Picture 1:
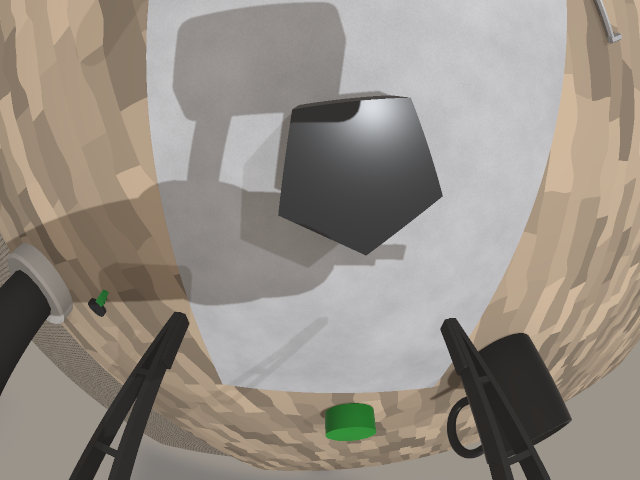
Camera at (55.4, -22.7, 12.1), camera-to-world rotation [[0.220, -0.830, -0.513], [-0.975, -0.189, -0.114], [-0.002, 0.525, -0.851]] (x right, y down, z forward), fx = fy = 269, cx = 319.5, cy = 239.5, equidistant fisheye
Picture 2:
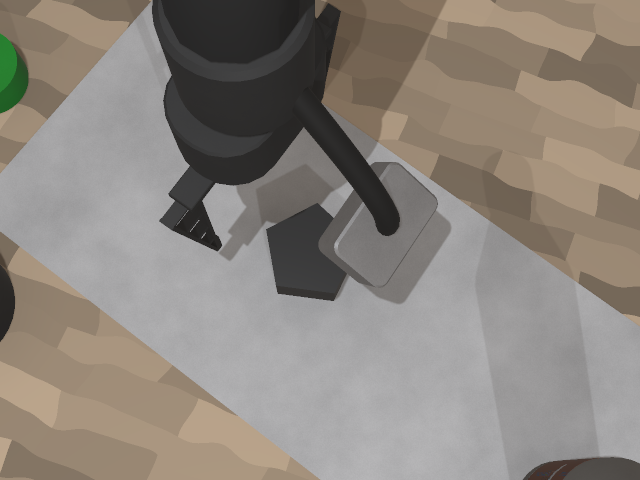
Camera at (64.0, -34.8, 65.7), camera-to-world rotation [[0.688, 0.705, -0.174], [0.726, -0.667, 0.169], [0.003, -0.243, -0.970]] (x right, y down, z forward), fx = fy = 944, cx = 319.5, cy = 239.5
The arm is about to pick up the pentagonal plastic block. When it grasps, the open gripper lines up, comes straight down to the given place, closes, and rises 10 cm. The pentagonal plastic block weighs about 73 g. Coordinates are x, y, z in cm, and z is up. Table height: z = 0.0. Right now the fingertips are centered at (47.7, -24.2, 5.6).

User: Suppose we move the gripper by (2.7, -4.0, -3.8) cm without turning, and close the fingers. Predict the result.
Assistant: A finger catches its edge, and pushes it aside.

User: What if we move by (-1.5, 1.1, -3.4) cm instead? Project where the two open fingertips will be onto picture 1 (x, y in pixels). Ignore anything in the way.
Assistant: (194, 284) and (388, 291)

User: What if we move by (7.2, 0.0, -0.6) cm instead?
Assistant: (187, 125) and (523, 147)

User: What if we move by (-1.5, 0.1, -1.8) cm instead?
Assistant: (201, 310) and (414, 316)

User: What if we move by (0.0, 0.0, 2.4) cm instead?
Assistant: (167, 366) and (460, 372)
